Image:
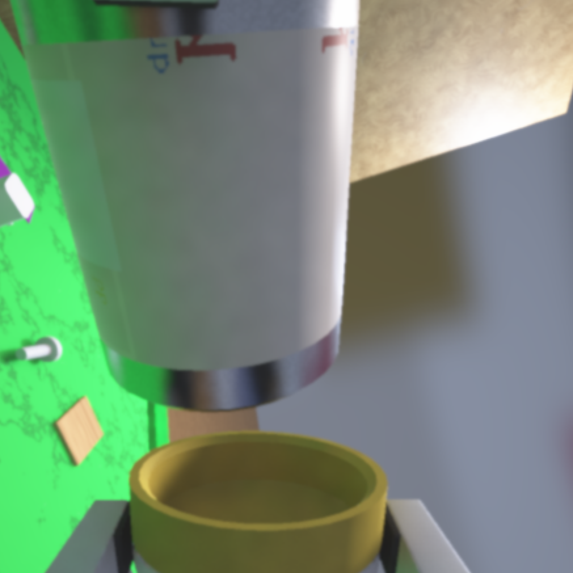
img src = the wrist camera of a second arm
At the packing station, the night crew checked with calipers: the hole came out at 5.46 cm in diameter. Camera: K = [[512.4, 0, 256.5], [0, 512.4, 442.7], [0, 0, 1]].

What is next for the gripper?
Tilt the held part's rear end 4.2 deg right and 20.0 deg to the far side, pivoting on its leading end. Shift the held part 8.5 mm right and 4.7 mm to the far side. Then slide it straight in.
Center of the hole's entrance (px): (258, 469)
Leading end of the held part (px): (223, 351)
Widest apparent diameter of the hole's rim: 220 px
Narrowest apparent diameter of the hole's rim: 83 px
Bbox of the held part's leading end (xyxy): [118, 307, 328, 412]
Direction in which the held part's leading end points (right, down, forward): [0.05, 0.78, 0.63]
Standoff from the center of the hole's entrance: 30.1 mm
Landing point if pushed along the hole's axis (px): (223, 475)
